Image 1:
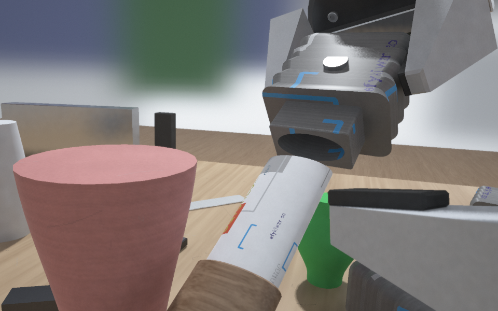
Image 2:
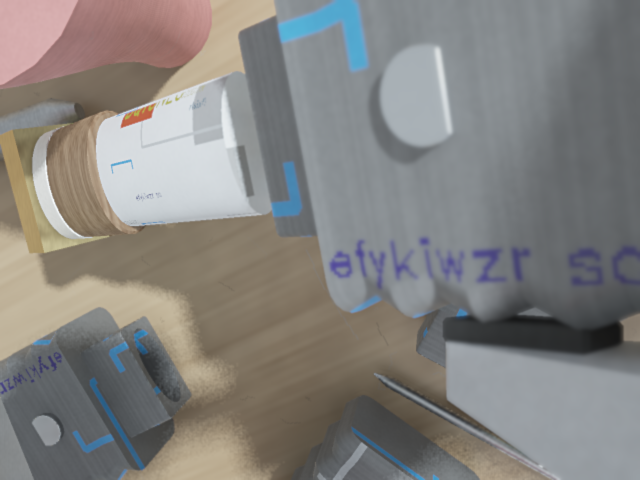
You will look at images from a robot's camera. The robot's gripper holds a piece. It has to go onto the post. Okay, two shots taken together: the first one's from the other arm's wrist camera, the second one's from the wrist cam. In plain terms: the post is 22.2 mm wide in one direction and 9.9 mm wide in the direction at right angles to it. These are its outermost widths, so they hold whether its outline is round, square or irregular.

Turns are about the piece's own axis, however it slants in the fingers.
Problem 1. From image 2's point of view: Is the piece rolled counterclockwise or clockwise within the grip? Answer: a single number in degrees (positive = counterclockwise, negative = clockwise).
15
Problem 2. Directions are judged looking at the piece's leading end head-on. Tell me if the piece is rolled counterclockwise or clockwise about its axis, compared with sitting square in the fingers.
Clockwise
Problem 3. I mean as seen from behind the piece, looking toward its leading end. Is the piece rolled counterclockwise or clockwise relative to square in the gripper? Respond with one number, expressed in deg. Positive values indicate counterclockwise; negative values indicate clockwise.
15
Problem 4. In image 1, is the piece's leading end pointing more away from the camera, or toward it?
Toward
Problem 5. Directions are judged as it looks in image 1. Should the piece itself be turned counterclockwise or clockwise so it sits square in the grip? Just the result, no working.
Counterclockwise
